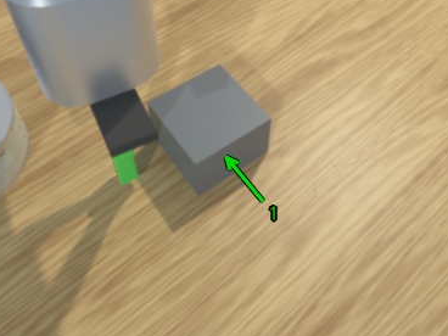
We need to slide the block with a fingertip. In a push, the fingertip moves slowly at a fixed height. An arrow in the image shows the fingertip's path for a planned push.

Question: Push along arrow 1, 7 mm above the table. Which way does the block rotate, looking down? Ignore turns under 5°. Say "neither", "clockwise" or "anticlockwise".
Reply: neither
